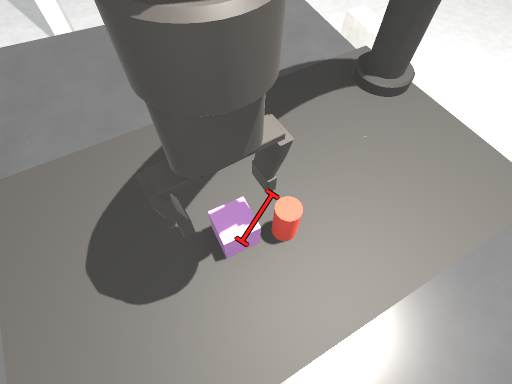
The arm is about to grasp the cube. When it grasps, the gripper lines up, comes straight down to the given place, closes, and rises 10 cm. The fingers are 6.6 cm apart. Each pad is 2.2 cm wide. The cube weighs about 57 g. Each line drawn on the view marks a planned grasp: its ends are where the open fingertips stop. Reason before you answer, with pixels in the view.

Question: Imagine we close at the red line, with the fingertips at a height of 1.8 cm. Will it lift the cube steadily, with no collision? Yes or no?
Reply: Open fingertips: (241, 241) and (272, 194)
Way in: a finger hits the cube at (230, 228).
Answer: No
